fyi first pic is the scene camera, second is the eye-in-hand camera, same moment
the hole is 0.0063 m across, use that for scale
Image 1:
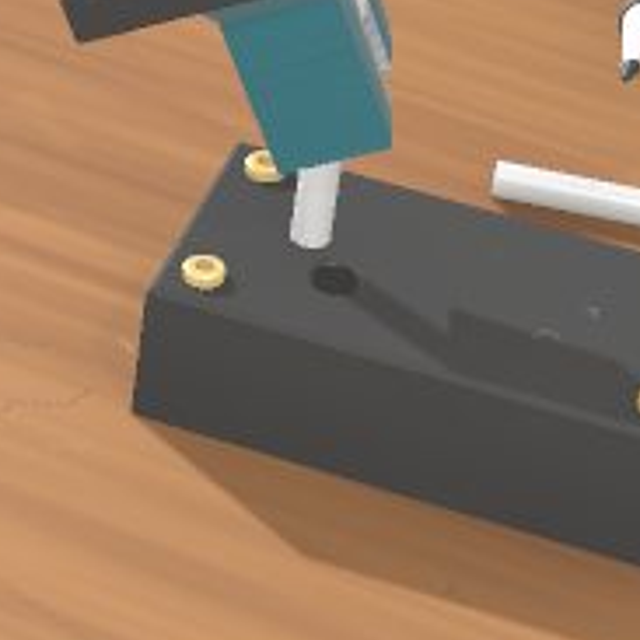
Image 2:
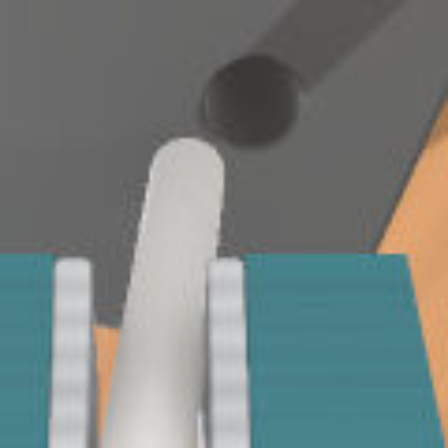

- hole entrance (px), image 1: (335,278)
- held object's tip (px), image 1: (310,237)
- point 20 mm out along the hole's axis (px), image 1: (357,145)
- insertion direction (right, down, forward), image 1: [-0.03, 0.80, 0.60]
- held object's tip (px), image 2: (187,171)
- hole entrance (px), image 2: (254,103)
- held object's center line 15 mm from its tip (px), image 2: (170,296)
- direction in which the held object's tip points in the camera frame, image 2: [0.09, -0.62, 0.78]
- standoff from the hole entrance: 2.7 mm
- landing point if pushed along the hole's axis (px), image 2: (187,152)
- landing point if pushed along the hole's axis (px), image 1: (307,254)

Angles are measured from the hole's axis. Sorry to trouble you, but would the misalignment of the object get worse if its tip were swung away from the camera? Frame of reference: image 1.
No

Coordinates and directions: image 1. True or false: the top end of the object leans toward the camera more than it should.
False

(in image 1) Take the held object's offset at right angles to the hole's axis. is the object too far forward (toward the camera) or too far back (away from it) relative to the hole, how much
too far back, 4.0 mm

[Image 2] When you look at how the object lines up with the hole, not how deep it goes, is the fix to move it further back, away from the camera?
No

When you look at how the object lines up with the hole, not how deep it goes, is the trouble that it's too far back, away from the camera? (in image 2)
Yes
